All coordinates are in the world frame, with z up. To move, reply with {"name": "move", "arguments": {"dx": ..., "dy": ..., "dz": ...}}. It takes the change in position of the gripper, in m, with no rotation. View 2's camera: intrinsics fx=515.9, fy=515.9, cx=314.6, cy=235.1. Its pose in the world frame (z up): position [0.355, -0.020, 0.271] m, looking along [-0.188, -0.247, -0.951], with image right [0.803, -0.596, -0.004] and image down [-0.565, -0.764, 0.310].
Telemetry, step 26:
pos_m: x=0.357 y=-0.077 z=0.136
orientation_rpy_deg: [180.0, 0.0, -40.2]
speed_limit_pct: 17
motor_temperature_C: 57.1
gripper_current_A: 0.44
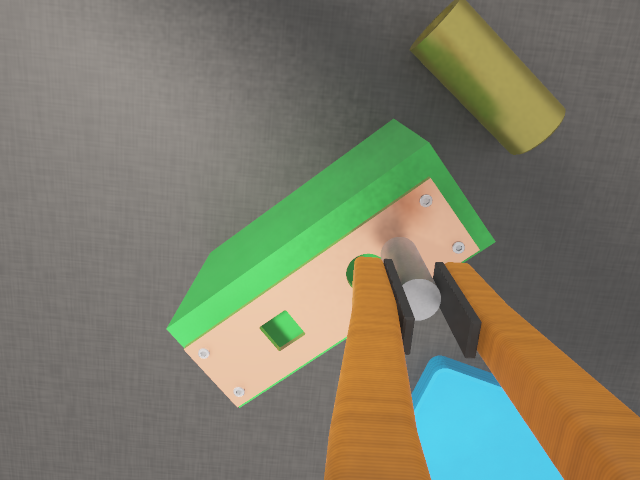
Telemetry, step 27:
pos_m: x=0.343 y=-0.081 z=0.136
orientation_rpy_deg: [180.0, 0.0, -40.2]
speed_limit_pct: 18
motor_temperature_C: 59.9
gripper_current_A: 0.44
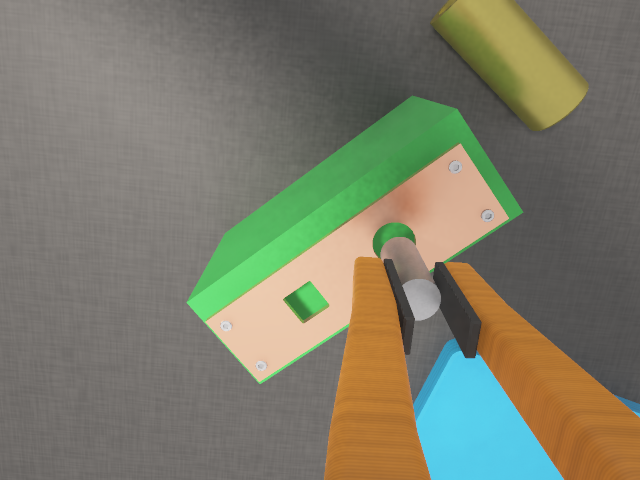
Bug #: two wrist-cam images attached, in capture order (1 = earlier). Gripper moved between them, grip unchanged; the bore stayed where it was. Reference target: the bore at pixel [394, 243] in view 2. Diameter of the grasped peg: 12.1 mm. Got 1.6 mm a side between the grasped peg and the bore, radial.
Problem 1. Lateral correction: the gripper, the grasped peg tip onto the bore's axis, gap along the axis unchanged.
{"name": "move", "arguments": {"dx": 0.000, "dy": 0.000, "dz": 0.000}}
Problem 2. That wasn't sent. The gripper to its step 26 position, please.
{"name": "move", "arguments": {"dx": 0.014, "dy": 0.004, "dz": 0.000}}
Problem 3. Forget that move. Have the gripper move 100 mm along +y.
{"name": "move", "arguments": {"dx": 0.000, "dy": 0.100, "dz": 0.000}}
